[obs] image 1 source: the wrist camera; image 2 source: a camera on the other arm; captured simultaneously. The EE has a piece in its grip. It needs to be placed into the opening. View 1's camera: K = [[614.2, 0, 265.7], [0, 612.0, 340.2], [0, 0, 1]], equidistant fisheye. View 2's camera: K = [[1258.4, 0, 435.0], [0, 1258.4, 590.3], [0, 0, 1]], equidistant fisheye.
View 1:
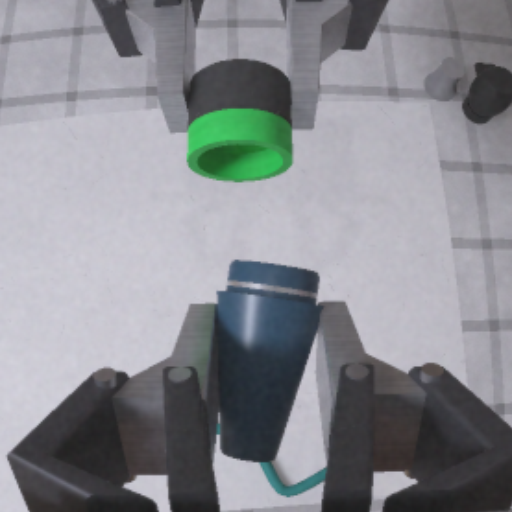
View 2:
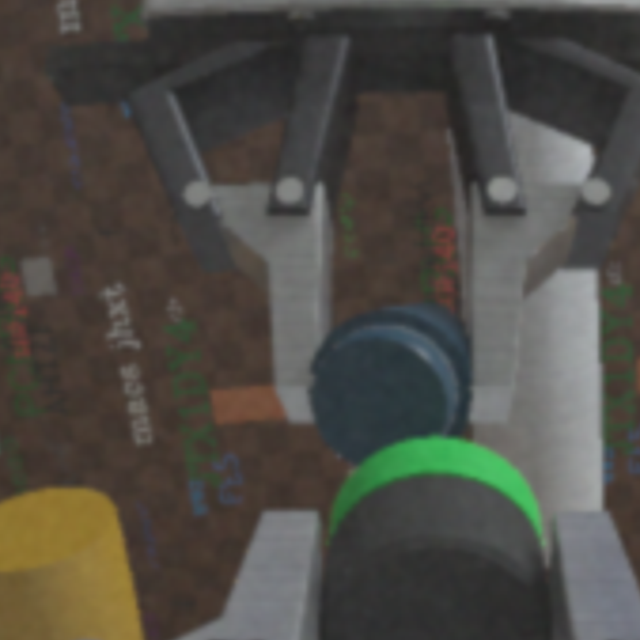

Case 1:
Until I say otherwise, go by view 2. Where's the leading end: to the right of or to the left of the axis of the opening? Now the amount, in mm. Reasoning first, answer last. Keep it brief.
Leading end at (378, 405), opening at (435, 530)
Gap along the axis ≈ 29.3 mm
Pushed straight in, it lands at (370, 504)
Its miss has a component of 66.4 px to the left
Scale that way ≈ 7.7 px/mm
Offset = 66.4 / 7.7 = 8.6 mm
So: 8.6 mm left
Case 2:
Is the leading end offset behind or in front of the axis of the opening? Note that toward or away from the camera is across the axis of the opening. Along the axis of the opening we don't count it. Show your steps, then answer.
View 2: leading end at (378, 405), opening at (435, 530)
View 1: leading end at (275, 266), opening at (240, 162)
Let g be the gap along the axis, d the offset away from view 2's camera, and s the offset to the right in view 2
s ≈ -8.6 mm
In view 2 it looks 18.8 mm out along the axis: 0.52 g - 0.85 d - 0.04 s = 18.8
In view 1 it looks 25.0 mm out along the axis: 0.91 g + 0.4 d + 0.04 s = 25.0
Solving: g = 29.5 mm, d = -3.7 mm
So: in front
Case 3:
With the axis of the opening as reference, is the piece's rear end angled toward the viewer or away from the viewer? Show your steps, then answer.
Leading end at (378, 405)
30 mm back along its center line: (414, 359)
If it were straight, that would be at (385, 328)
The difference has a component of 27.1 px away from the viewer
At about 5.35 px/mm, that's 27.1 / 5.35 = 5.1 mm
Its rear end leans asin(5.1 / 30) = 10° that way, so its leading end points toward the viewer
So: away
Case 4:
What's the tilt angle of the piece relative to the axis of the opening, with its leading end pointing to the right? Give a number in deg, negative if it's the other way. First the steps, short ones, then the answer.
Leading end at (378, 405)
30 mm back along its center line: (414, 359)
If it were straight, that would be at (385, 328)
The difference has a component of 29.9 px to the right
At about 5.85 px/mm, that's 29.9 / 5.85 = 5.1 mm
Its rear end leans asin(5.1 / 30) = 10° that way, so its leading end points to the left
So: -10
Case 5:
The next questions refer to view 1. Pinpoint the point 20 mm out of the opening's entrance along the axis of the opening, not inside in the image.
(240, 235)
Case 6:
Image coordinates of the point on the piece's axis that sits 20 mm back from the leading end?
(263, 349)
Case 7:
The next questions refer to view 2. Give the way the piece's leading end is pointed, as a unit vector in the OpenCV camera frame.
[-0.16, 0.40, -0.90]
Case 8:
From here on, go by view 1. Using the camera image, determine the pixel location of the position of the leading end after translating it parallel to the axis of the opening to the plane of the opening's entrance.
(272, 155)
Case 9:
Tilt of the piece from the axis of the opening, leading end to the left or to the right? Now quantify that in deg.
9 degrees right
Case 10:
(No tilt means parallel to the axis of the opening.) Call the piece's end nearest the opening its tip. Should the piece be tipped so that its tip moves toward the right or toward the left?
Its tip should move toward the left.
